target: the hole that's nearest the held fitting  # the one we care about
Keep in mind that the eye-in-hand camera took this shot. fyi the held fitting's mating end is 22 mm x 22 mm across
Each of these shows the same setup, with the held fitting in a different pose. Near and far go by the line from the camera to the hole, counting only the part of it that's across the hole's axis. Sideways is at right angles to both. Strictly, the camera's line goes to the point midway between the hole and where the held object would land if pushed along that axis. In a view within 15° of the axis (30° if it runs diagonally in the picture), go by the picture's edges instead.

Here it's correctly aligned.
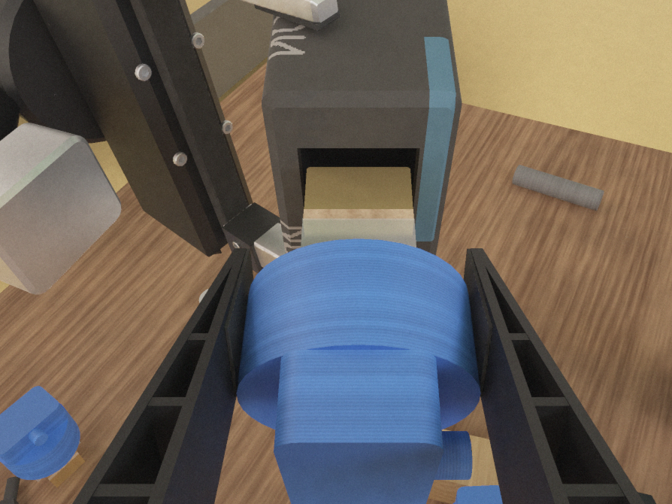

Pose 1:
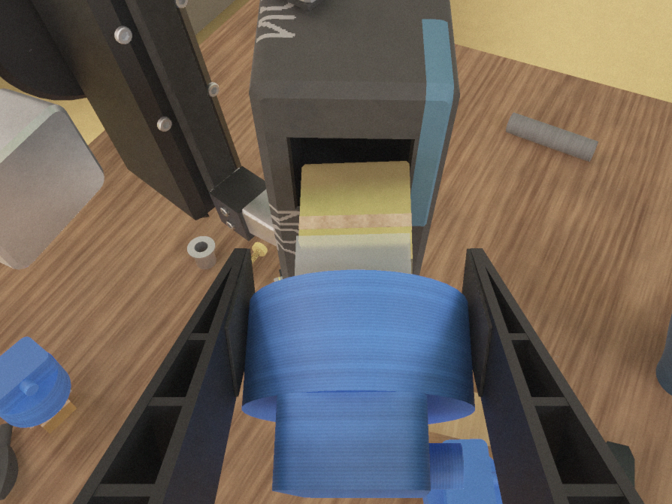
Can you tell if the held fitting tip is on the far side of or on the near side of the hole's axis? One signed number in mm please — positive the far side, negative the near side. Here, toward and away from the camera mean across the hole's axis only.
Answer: 0.2

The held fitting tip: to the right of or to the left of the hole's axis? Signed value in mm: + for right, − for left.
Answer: 2.0

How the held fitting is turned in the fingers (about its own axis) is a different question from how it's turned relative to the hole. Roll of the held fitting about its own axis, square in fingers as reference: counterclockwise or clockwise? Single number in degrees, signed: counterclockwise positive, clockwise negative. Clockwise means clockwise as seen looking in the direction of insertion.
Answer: 3.9

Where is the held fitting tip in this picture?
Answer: (358,187)

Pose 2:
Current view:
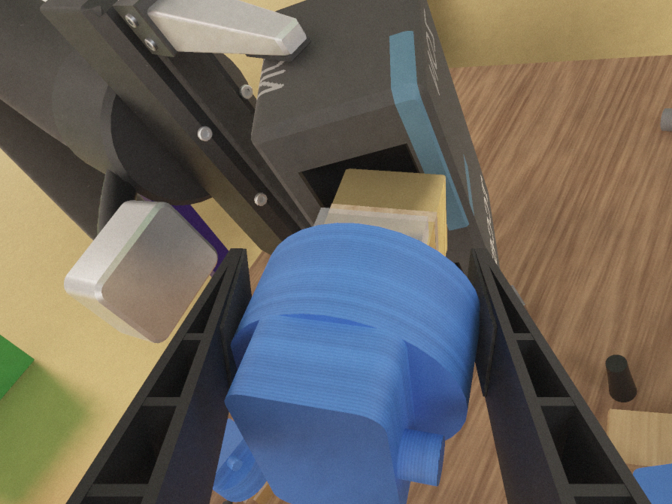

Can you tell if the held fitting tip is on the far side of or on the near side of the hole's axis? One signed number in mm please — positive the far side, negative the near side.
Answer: -2.5

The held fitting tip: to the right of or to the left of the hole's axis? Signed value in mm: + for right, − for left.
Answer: 6.6

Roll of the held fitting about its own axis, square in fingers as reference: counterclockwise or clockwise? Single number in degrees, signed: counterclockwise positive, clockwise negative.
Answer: 7.2

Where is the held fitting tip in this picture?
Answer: (399,207)

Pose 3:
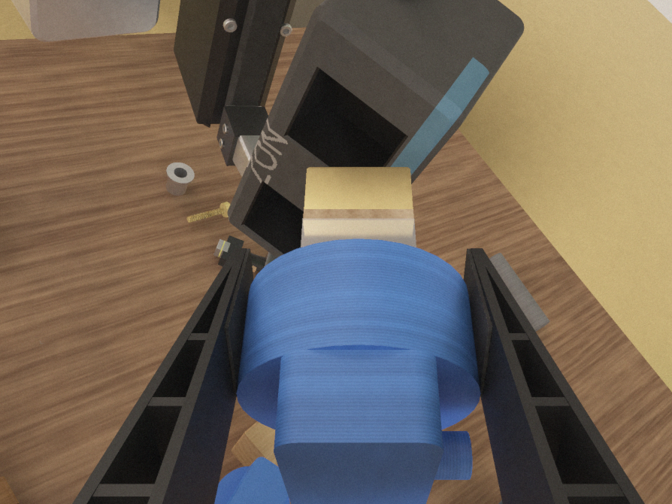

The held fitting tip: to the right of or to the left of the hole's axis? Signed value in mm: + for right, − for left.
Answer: 12.4

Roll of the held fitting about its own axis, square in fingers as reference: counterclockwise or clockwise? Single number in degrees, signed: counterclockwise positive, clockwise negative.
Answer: 0.0

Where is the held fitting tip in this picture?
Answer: (358,199)

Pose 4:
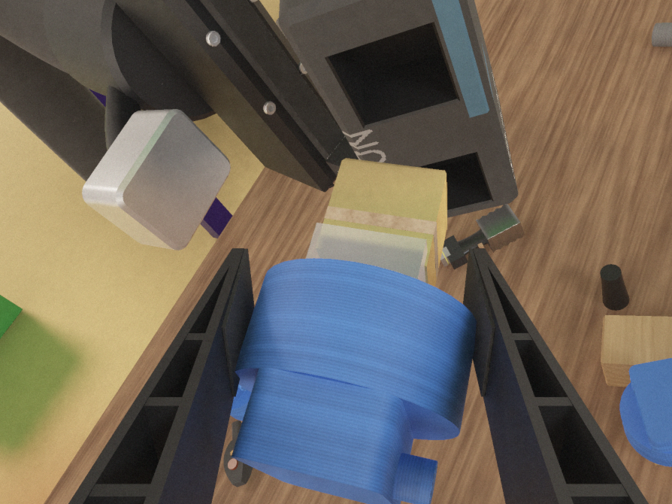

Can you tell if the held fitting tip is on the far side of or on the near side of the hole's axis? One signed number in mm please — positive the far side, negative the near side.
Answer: 2.6

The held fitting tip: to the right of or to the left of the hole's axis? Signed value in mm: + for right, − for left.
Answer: -1.5

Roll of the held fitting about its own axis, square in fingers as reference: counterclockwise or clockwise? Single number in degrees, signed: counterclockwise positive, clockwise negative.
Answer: 8.0

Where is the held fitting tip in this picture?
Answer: (398,191)

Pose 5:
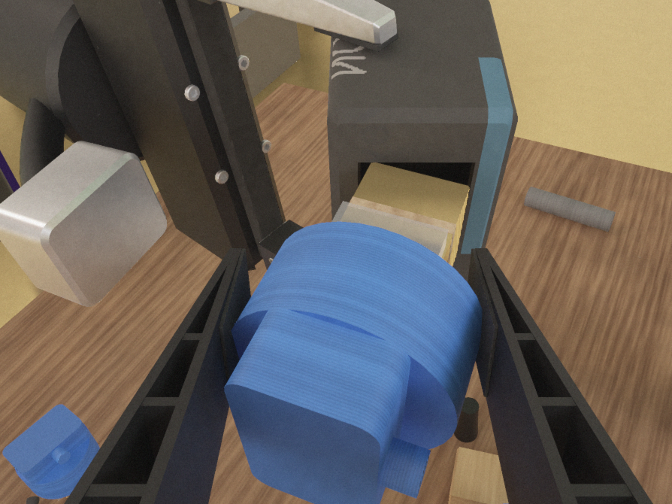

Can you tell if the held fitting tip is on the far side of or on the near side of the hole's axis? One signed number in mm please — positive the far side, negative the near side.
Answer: -4.3

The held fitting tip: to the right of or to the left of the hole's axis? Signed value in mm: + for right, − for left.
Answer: 0.9

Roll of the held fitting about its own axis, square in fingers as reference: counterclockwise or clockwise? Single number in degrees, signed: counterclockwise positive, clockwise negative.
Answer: -0.4

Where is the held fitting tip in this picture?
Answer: (416,207)
